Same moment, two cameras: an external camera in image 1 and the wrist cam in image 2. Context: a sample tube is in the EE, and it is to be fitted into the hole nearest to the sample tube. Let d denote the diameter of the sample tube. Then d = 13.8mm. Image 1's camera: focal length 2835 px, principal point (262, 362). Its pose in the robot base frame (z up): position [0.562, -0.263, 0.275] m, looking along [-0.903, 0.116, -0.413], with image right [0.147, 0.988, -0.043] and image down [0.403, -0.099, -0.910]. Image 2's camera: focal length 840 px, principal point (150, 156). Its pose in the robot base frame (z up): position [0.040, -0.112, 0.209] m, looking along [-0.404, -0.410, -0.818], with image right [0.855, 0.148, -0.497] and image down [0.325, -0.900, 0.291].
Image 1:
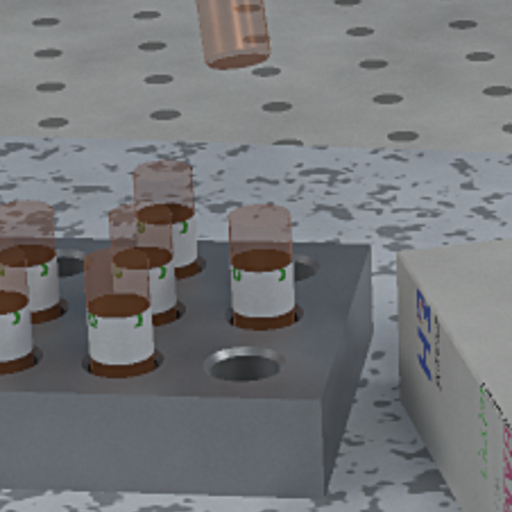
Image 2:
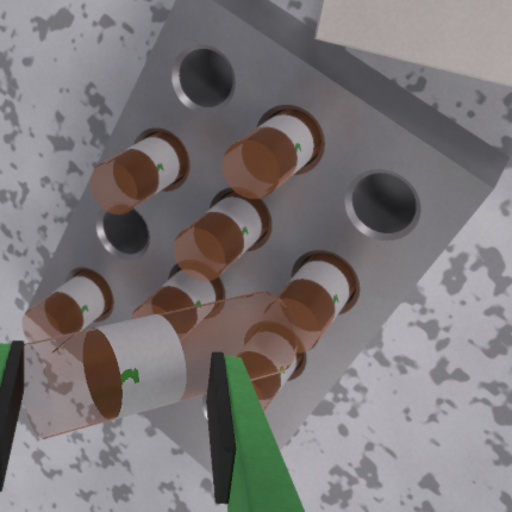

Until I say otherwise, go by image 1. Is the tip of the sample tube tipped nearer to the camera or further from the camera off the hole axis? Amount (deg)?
Nearer, 31 degrees

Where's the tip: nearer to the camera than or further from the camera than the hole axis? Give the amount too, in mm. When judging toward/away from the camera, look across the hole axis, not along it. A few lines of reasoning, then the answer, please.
Image 1: tip at (238, 61), hole at (244, 363)
Image 2: tip at (274, 330), hole at (381, 205)
Let g be the gap along the axis, d the offset away from image 1's camera, and s the offset to the right in image 1
s ≈ 1.8 mm
In image 1 it looks 62.0 mm out along the axis: 0.91 g + 0.41 d = 62.0
In image 2 it looks -1.0 mm across the axis (right is positive): -0.98 d - 0.22 s = -1.0
Solving: g = 67.9 mm, d = 0.6 mm
So: Further, 0.6 mm
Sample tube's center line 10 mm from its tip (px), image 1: (231, 14)
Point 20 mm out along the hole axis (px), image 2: (356, 236)
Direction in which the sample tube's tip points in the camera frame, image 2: [0.88, -0.10, 0.47]
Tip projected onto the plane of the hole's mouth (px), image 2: (382, 197)
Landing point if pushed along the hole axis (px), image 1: (253, 362)

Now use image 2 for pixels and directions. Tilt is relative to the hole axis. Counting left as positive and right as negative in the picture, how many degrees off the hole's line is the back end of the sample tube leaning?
31°

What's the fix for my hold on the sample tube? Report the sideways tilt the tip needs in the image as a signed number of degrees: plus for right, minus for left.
-31°
